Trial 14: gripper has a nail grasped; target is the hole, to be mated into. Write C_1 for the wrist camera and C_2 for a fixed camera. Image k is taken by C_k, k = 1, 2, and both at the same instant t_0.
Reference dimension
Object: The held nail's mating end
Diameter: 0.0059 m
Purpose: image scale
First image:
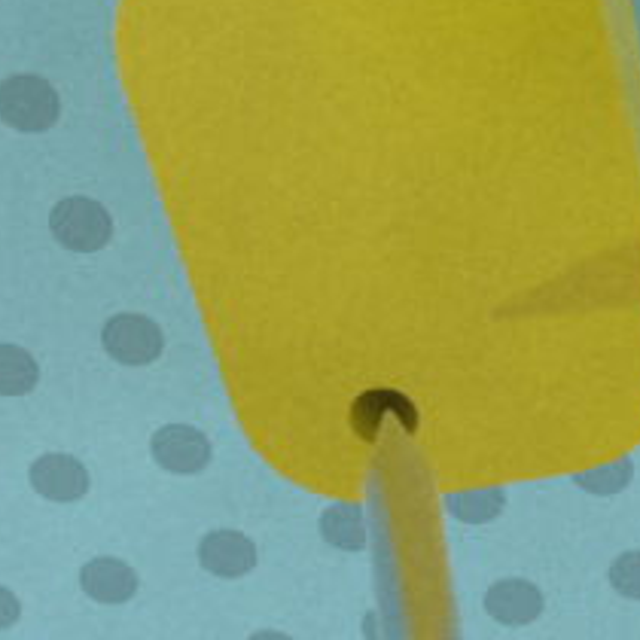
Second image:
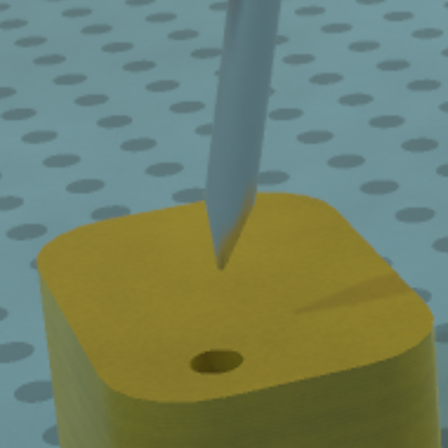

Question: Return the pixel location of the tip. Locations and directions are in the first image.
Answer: (388, 414)
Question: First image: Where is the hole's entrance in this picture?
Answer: (383, 417)
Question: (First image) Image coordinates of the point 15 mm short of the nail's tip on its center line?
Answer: (406, 539)
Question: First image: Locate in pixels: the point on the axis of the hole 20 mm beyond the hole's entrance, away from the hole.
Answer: (354, 575)
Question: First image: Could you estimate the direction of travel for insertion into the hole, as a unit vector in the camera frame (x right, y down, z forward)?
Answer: [0.06, -0.35, 0.93]
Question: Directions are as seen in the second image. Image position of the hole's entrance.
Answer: (216, 361)
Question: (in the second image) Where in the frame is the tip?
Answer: (220, 268)
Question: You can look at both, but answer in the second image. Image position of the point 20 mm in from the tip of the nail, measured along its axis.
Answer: (241, 106)
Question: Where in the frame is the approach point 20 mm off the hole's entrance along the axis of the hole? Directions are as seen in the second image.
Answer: (200, 199)
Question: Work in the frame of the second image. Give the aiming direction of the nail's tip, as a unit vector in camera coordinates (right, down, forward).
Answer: [-0.16, 0.94, 0.31]
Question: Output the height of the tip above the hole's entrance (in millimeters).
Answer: 8.6
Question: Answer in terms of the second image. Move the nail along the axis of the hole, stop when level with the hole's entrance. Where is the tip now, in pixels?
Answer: (227, 335)
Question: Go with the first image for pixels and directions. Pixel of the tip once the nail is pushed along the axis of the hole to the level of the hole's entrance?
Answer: (399, 354)
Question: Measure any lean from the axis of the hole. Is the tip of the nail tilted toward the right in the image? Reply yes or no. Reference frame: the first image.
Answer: no
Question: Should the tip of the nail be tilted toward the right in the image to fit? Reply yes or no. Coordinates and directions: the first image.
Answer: yes
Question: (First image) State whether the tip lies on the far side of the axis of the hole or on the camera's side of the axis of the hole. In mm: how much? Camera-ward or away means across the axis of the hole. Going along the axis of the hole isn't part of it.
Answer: 6.7 mm to the camera's side
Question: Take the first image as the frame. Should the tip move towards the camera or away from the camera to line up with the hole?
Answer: away
